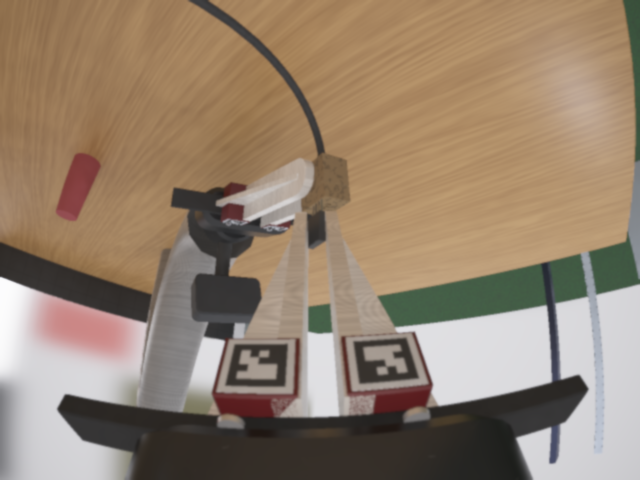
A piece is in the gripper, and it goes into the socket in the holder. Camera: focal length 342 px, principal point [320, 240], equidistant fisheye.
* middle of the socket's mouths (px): [325, 207]
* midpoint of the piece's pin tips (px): [317, 202]
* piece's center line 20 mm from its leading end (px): [315, 241]
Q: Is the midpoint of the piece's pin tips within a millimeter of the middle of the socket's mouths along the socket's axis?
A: yes
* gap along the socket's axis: 0.9 mm
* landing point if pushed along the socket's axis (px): [317, 201]
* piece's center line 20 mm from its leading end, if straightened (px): [319, 243]
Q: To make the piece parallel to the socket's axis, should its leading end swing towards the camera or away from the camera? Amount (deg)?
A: towards, 8°
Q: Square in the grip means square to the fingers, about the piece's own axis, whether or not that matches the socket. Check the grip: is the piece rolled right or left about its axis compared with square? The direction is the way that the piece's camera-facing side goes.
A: right
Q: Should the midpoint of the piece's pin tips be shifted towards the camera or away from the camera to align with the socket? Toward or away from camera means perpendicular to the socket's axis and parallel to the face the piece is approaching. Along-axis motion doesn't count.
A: away
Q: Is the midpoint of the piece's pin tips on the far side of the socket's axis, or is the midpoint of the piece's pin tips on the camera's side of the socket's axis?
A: camera's side
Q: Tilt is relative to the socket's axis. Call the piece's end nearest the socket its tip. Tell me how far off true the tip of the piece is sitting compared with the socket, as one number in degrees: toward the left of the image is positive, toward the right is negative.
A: -4°
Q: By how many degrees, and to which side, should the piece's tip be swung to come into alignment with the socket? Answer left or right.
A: 4 degrees, left
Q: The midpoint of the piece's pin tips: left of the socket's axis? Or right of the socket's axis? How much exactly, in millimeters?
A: left, 3.7 mm
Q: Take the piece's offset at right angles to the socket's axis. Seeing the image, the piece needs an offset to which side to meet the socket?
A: The right
